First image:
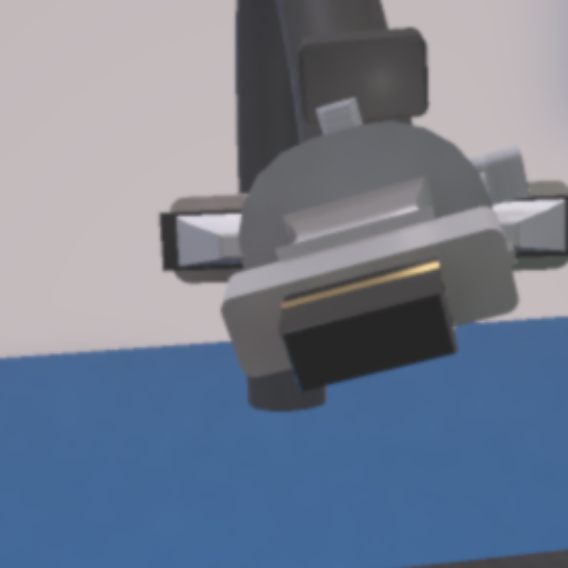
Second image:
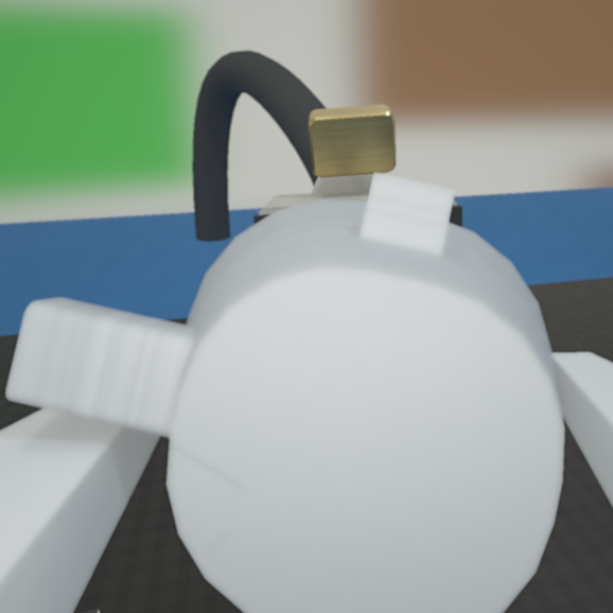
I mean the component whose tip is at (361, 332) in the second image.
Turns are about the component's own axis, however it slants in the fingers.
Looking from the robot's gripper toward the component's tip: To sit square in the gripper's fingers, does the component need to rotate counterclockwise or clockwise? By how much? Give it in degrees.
13° counterclockwise
